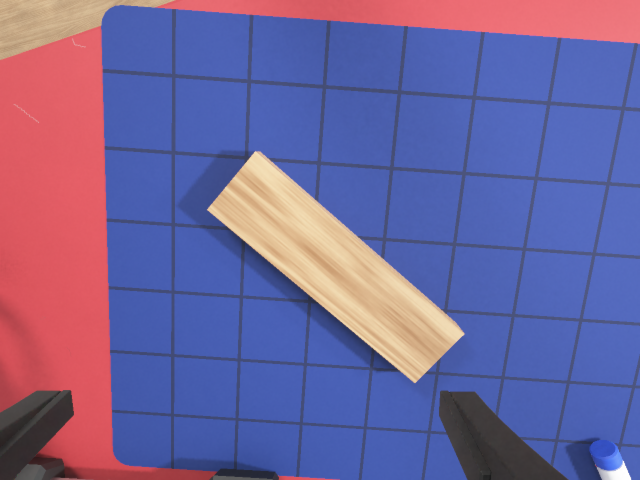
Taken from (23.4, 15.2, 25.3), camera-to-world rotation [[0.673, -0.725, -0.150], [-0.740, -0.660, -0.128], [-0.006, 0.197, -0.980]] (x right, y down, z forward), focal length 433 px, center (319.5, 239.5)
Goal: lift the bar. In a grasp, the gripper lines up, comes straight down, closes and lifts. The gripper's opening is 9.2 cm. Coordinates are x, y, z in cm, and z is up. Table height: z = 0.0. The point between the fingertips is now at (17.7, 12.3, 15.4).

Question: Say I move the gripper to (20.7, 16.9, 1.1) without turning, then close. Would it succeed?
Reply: No

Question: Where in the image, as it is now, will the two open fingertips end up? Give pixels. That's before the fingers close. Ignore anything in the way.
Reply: (182, 168) and (349, 168)

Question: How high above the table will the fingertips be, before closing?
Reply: 1.1 cm

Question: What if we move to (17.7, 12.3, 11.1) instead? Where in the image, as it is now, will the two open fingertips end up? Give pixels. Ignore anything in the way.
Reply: (144, 332) and (406, 332)

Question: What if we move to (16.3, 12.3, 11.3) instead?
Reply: (117, 360) and (379, 361)

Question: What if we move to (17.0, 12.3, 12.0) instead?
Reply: (118, 359) and (395, 359)
